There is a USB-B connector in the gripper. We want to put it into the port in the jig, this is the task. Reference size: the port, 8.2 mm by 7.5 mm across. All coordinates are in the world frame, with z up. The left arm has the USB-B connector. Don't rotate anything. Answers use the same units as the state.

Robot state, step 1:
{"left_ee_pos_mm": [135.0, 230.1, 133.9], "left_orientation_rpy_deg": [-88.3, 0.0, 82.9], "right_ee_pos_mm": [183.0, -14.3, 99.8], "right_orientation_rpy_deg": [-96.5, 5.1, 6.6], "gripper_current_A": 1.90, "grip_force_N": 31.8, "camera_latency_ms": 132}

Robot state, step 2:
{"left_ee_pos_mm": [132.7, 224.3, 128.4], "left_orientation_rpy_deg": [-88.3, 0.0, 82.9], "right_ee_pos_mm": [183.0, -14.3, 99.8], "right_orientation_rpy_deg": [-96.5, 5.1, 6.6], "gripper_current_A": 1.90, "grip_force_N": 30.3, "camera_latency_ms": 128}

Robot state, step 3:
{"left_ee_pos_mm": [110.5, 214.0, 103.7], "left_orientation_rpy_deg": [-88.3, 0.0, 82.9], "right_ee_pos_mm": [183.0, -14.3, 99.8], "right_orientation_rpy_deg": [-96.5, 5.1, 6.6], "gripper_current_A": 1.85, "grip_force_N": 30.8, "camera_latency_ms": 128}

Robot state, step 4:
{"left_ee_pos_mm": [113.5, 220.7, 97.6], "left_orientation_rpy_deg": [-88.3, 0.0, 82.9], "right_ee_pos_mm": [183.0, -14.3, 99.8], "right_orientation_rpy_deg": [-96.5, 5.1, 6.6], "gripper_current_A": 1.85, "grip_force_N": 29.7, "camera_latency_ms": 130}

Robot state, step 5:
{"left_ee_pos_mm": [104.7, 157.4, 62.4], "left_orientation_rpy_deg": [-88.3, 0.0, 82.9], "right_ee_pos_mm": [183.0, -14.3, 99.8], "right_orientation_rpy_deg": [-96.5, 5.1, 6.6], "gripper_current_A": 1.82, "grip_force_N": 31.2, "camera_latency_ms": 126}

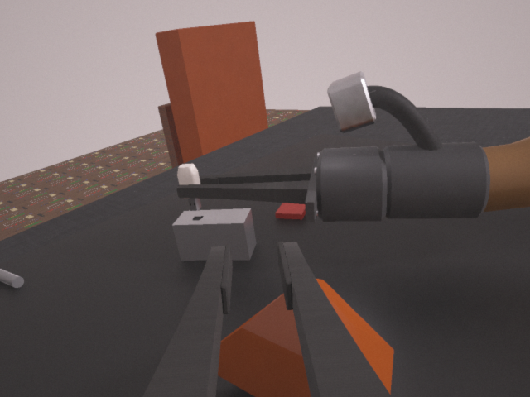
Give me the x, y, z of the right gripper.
[183.0, -14.3, 99.8]
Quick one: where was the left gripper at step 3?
[110.5, 214.0, 103.7]
